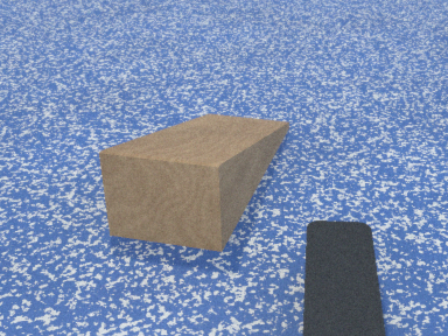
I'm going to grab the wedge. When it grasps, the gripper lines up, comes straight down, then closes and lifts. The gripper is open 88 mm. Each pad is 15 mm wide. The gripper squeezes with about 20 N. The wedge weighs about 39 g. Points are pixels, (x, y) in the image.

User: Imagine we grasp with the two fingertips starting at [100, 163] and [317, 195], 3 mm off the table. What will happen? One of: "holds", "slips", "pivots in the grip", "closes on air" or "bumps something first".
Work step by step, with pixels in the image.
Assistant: Way in: clear.
The fingers overlap it by 20 mm from their tips.
Width at the pads: 39 mm
Once gripped, the pads press on it head-on.
Weight: about 39 g
Center of mass: [201, 165], 3 mm horizontally from the middle of where it's gripped
The pads can hold that.
Answer: holds
